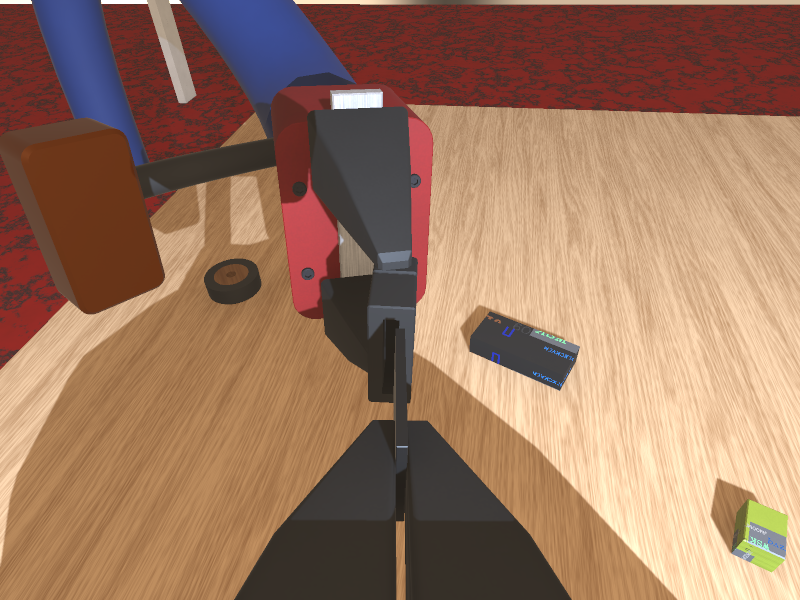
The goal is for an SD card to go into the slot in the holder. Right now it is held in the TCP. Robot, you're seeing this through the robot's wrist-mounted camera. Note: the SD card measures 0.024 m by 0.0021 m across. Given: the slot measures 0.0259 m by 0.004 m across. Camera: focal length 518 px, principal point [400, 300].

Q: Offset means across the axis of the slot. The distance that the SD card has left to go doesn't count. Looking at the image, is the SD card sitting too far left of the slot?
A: No
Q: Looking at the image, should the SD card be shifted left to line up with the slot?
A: Yes
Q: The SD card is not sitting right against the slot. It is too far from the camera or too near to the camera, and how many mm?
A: Too near to the camera, by 5 mm.
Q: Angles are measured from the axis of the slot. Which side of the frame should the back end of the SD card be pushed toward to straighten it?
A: Left
